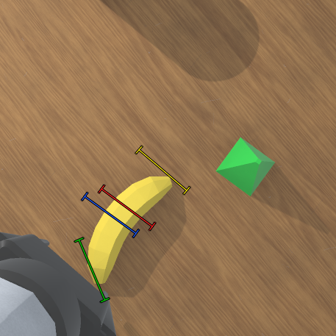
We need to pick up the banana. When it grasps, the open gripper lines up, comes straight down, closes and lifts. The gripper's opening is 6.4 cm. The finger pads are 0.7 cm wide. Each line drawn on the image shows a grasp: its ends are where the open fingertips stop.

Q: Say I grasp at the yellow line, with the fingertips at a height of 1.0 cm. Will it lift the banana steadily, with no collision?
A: No.
